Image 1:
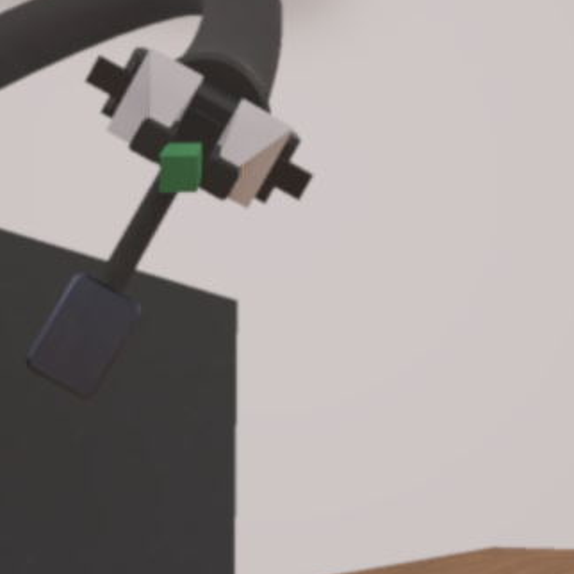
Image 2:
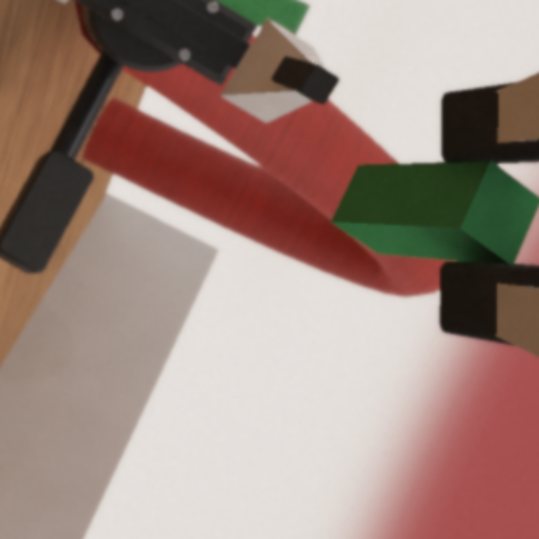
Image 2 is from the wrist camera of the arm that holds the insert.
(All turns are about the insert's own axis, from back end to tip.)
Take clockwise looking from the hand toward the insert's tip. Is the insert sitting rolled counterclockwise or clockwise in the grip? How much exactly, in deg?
clockwise, 29°
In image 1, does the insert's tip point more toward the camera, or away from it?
toward
